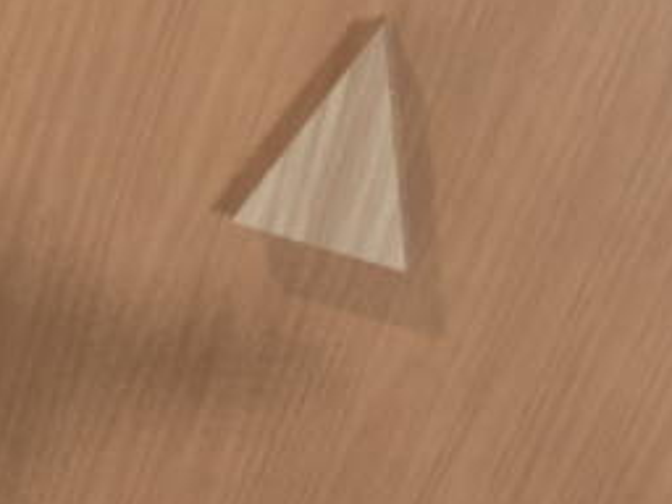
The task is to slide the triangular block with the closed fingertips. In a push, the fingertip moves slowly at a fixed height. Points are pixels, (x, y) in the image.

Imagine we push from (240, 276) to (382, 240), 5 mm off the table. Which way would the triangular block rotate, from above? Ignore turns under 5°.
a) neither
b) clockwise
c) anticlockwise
c
